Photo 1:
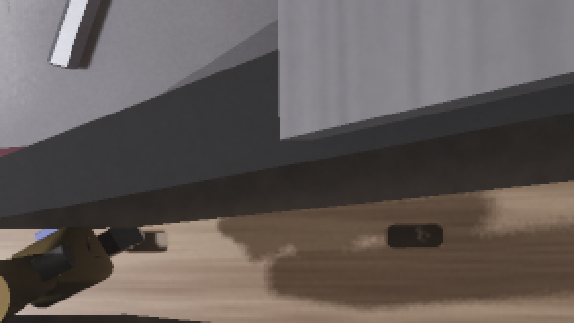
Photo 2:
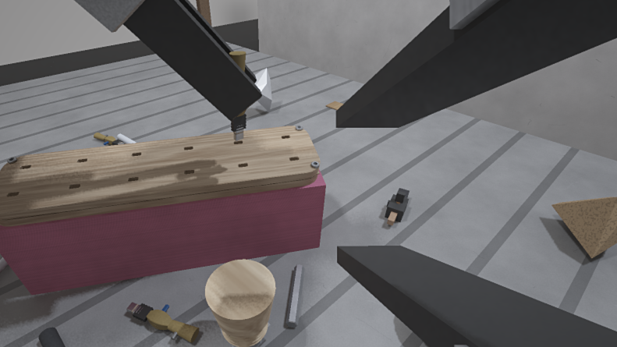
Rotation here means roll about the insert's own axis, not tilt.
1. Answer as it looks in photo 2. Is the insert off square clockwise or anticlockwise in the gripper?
anticlockwise
